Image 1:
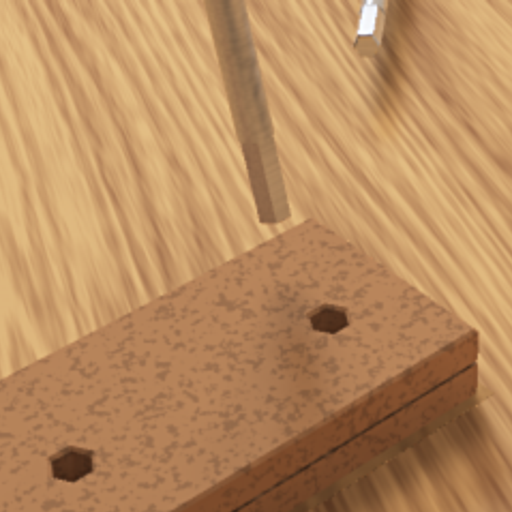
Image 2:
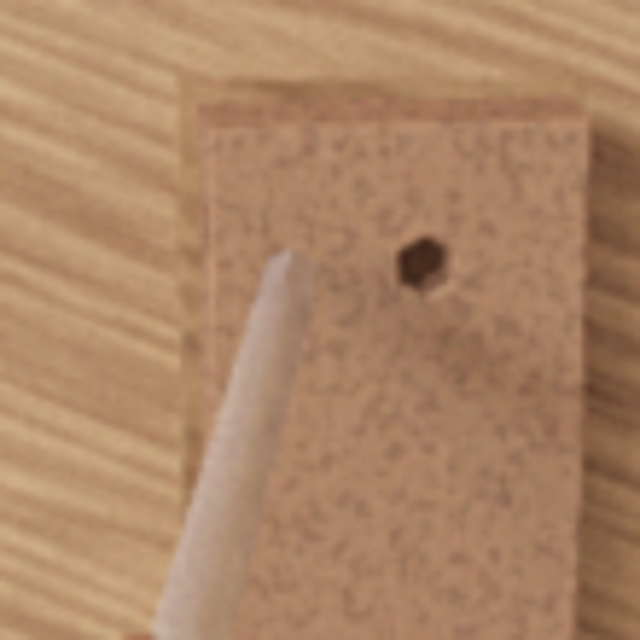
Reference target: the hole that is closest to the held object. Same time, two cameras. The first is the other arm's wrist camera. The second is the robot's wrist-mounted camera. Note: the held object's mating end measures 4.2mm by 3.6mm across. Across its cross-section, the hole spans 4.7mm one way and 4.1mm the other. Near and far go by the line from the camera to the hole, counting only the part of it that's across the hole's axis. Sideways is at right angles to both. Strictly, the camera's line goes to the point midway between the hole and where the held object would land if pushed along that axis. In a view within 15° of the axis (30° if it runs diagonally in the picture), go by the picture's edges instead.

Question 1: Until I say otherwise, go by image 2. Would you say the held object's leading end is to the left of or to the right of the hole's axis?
Left

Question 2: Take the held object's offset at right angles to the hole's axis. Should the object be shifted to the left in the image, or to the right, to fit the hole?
It should be shifted to the right.
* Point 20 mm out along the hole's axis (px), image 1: [319, 165]

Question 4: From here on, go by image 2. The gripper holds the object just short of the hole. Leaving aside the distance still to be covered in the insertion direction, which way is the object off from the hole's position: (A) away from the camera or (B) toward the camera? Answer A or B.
B
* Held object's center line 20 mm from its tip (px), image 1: [235, 46]
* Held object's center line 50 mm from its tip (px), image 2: [226, 513]
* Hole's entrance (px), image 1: [329, 318]
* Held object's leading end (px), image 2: [293, 273]
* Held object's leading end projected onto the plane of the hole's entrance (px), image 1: [279, 268]
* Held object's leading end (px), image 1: [275, 216]
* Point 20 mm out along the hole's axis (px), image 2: [468, 339]

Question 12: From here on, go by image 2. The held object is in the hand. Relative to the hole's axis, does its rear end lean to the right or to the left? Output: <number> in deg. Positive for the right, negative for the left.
-10

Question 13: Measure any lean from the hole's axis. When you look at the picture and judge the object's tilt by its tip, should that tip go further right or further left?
The tip should go further left.
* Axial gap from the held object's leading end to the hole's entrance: 7.1 mm
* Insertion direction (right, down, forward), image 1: [0.02, 0.69, 0.73]
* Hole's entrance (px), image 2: [426, 267]
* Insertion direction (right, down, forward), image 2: [0.00, -0.32, 0.95]
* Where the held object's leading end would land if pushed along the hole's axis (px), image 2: [283, 250]
